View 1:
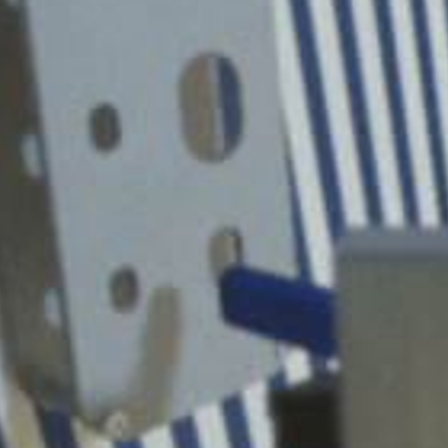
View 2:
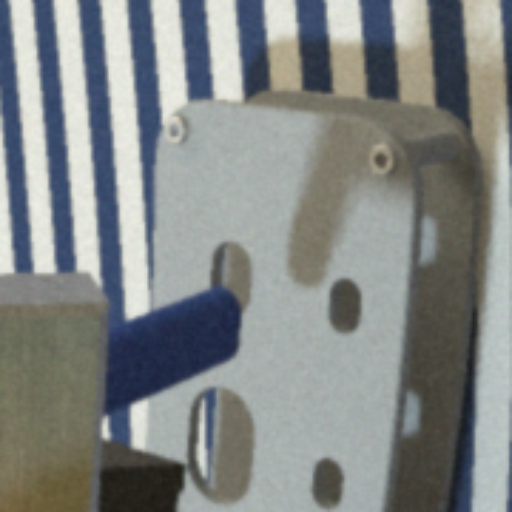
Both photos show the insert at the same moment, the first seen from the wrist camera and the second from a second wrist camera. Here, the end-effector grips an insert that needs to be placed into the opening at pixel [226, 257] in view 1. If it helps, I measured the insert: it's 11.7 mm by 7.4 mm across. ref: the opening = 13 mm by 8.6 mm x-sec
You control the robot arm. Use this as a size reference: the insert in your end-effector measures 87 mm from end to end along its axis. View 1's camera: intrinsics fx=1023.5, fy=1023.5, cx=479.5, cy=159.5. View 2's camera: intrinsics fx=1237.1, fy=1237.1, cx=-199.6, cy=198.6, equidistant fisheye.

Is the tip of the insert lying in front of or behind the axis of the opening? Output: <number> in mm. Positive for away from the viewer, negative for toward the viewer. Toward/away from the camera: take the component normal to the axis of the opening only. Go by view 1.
-12.1

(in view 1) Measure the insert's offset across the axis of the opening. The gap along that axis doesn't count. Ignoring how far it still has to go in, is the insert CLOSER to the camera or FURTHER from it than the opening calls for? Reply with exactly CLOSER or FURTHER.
CLOSER

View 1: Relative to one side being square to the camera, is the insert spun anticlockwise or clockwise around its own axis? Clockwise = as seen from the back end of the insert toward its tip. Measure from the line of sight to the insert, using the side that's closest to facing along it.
anticlockwise

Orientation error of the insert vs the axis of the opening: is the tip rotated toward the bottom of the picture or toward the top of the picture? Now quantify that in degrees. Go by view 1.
down, 1 degree

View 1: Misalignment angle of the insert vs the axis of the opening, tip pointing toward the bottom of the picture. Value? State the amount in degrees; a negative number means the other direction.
1

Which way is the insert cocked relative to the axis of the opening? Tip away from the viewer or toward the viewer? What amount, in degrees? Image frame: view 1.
away, 2 degrees

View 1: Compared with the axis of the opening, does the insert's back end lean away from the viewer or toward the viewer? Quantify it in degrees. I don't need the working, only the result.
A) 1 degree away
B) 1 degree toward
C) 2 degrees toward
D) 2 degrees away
C

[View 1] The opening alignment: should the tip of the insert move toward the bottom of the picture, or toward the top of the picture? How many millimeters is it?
up, 6.4 mm

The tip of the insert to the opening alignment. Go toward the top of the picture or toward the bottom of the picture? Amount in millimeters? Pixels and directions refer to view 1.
up, 6.4 mm
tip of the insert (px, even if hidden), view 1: [233, 294]
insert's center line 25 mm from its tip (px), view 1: [325, 321]
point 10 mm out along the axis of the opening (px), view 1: [258, 265]
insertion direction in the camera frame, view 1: [-0.77, -0.11, 0.62]
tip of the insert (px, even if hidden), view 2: [223, 323]
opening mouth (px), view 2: [230, 279]
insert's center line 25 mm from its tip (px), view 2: [117, 367]
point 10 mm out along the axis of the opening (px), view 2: [194, 290]
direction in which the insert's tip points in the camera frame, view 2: [0.81, -0.17, 0.56]
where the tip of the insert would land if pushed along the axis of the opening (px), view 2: [296, 297]
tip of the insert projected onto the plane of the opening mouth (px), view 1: [168, 274]
